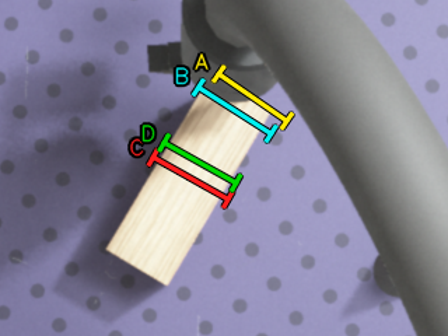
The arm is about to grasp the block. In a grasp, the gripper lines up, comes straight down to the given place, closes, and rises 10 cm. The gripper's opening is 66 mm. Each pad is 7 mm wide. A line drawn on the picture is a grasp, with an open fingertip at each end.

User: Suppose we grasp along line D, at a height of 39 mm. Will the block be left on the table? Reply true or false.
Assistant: false
